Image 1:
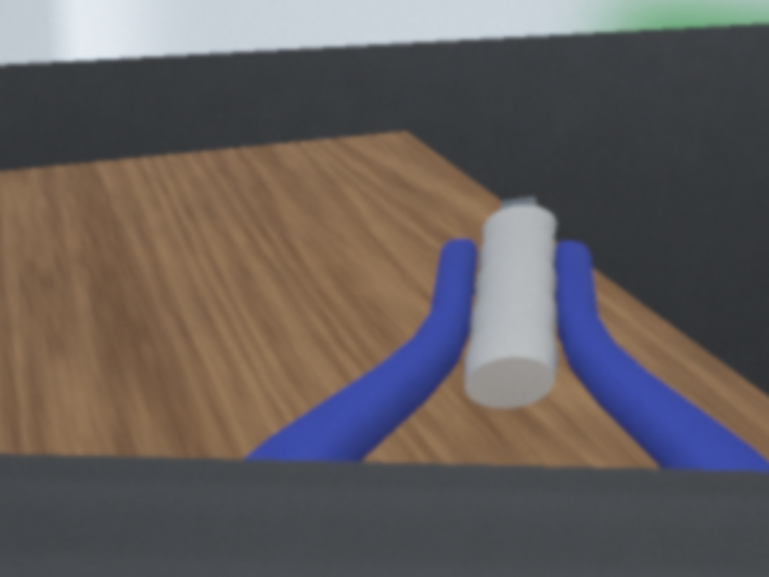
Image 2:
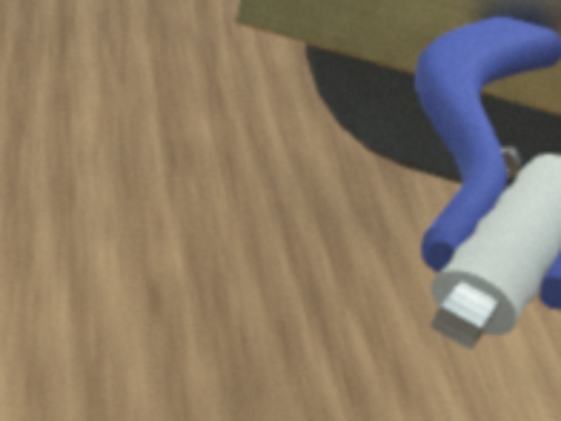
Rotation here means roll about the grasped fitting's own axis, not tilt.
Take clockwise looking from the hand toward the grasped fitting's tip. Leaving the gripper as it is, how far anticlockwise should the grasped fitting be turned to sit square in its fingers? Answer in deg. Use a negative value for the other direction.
-12
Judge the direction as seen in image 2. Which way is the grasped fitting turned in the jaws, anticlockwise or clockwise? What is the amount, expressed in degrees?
12° clockwise
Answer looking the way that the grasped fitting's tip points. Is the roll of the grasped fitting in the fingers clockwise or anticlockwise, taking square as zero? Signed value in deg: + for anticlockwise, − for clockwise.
12
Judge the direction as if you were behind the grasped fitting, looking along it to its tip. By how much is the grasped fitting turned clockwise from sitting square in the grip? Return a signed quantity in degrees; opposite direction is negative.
-12
